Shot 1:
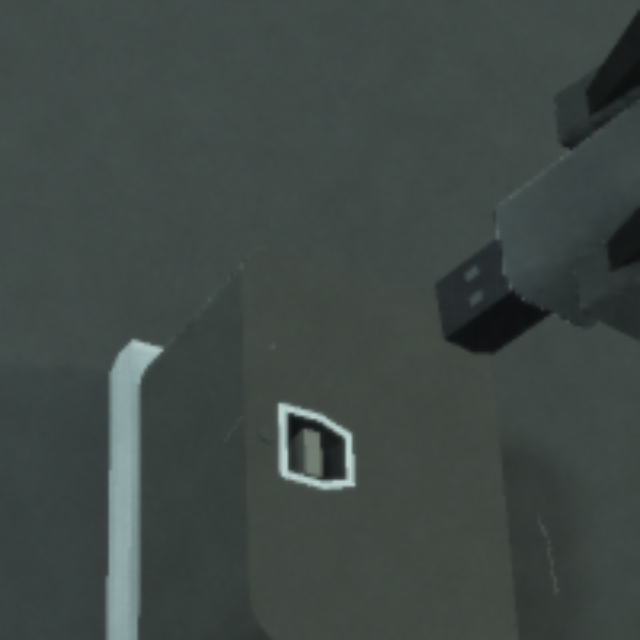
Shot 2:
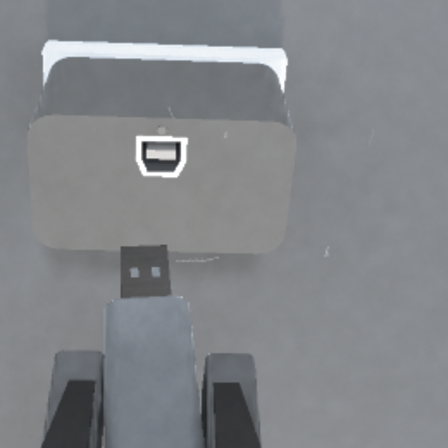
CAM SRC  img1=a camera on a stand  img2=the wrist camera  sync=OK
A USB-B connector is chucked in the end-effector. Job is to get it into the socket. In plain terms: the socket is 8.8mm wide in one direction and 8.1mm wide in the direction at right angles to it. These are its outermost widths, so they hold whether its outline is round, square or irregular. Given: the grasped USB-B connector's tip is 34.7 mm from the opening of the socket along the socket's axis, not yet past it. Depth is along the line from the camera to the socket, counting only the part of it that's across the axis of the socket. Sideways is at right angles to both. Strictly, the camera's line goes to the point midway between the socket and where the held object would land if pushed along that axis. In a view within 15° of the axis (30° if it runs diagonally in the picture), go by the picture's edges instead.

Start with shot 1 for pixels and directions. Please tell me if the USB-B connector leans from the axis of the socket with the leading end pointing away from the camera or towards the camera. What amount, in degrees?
11° towards

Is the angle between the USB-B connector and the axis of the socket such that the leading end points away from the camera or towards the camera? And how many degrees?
11° towards

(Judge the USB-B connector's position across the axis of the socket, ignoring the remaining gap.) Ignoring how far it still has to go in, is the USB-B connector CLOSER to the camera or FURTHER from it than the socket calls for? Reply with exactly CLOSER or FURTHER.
CLOSER

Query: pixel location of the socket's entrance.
x=316, y=449

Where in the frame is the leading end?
x=462, y=324

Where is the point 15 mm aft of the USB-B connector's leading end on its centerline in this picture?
x=561, y=254

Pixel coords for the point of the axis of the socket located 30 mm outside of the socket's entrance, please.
x=448, y=329

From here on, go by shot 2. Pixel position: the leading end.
x=143, y=258

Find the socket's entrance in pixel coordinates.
x=161, y=156

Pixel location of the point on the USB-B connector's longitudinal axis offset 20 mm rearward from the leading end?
x=148, y=364

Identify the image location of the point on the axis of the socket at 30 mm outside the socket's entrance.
x=158, y=246

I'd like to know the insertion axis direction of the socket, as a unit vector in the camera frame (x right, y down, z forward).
[-0.02, -0.44, 0.90]

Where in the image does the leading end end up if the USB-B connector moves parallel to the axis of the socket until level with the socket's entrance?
x=149, y=151

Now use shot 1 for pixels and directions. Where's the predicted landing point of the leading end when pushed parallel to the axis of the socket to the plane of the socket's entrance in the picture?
x=307, y=464
